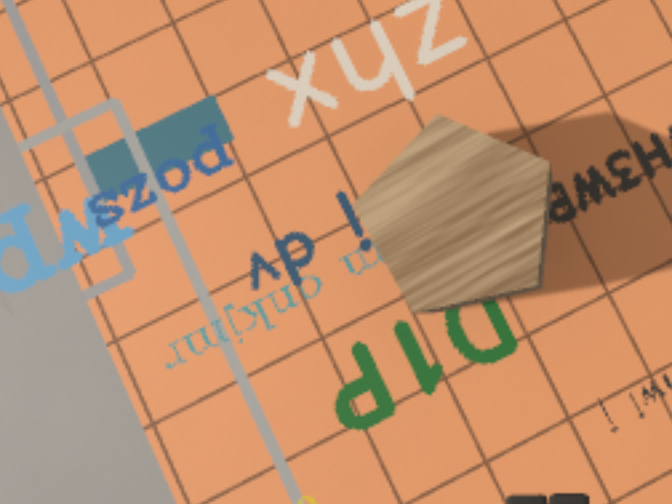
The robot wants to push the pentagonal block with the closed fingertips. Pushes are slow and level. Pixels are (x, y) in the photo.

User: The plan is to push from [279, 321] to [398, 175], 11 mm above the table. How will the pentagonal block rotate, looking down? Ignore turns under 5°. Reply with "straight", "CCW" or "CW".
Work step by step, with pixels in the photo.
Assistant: In the photo, it goes mostly up.
The center of mass is at [466, 221].
The push's line passes left of the center of mass.
Pushing up, left of the center of mass, turns it clockwise.
Answer: CW
